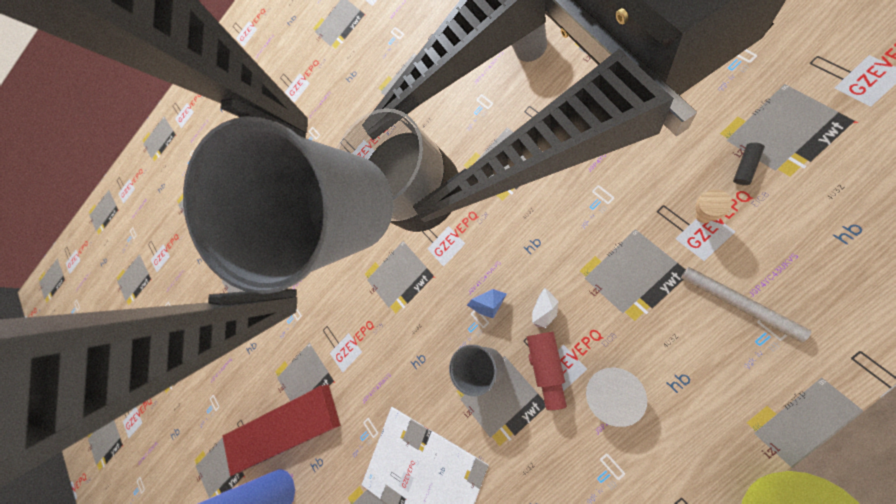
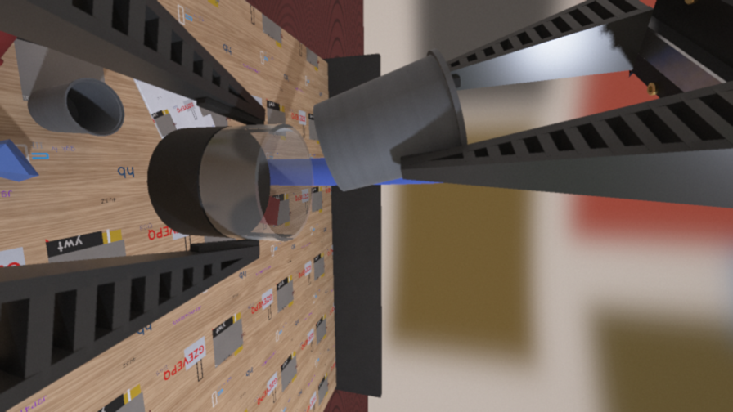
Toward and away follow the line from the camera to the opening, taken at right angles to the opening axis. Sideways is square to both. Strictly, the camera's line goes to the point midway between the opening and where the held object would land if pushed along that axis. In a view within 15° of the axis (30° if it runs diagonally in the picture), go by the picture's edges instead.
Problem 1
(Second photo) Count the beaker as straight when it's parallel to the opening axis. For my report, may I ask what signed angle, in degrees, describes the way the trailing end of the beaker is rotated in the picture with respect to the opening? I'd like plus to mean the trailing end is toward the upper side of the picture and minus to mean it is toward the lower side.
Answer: +17.1°

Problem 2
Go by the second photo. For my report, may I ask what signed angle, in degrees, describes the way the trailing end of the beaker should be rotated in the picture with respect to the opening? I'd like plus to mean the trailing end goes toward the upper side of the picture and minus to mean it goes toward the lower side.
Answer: -17.1°

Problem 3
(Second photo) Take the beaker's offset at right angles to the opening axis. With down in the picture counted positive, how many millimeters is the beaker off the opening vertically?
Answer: -13 mm

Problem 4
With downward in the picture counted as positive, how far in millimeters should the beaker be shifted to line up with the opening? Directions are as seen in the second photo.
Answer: +13 mm

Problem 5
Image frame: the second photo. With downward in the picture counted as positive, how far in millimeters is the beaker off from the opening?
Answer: -13 mm

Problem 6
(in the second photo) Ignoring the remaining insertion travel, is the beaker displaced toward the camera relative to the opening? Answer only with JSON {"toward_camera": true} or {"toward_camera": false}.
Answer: {"toward_camera": false}

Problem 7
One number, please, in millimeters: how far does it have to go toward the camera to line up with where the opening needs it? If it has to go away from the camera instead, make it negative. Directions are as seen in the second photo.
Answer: +18 mm

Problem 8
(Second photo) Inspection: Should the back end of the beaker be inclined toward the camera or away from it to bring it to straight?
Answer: The back end should be inclined 9.2° toward the camera.
